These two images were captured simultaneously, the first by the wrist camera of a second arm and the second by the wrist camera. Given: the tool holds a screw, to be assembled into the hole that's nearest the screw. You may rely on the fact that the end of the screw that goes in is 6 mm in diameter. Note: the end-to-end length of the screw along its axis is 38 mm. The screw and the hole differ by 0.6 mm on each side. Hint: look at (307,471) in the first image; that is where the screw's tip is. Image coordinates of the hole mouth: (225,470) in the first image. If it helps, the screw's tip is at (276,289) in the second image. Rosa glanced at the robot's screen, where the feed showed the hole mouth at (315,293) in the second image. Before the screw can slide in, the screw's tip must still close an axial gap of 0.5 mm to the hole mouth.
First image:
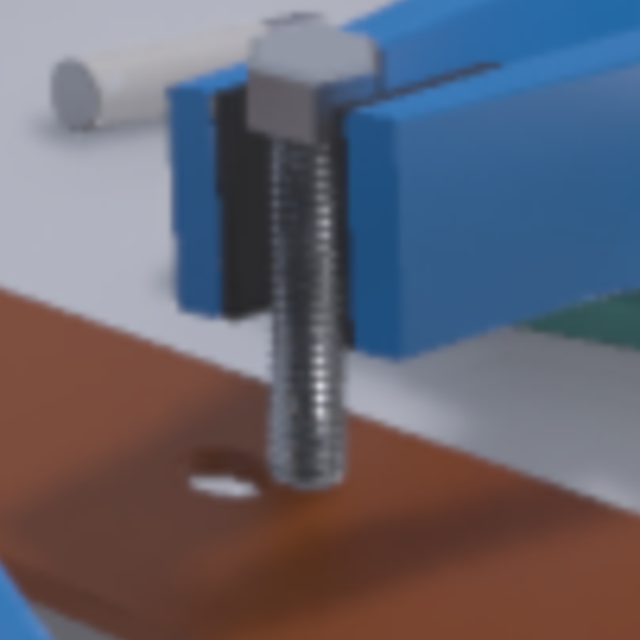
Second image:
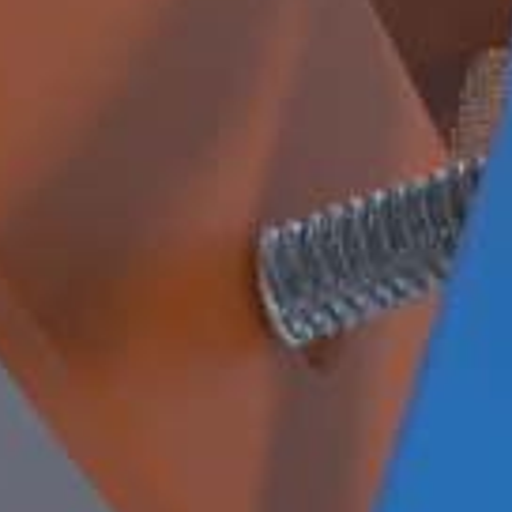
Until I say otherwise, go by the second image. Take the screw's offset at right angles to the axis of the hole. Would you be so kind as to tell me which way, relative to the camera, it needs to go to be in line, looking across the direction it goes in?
Away from the camera

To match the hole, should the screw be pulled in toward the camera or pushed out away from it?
Pushed out

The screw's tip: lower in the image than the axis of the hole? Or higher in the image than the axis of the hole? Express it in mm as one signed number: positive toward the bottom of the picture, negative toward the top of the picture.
-0.7

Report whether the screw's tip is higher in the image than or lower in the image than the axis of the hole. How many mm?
higher, 0.7 mm

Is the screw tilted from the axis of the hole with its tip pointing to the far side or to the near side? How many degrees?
near side, 6°

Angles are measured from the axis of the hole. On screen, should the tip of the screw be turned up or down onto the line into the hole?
up

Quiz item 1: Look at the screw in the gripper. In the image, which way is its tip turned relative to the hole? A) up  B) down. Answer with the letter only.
B

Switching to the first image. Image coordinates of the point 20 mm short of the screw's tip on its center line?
(310,254)

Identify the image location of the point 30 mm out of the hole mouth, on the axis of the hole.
(258,127)

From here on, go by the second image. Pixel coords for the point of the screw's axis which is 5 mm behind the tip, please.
(374,253)

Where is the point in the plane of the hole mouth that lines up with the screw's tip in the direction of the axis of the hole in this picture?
(266,291)

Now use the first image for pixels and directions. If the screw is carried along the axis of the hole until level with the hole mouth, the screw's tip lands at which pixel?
(306,476)

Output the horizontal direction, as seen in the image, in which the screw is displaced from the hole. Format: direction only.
right

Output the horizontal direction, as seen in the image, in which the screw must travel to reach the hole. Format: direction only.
left
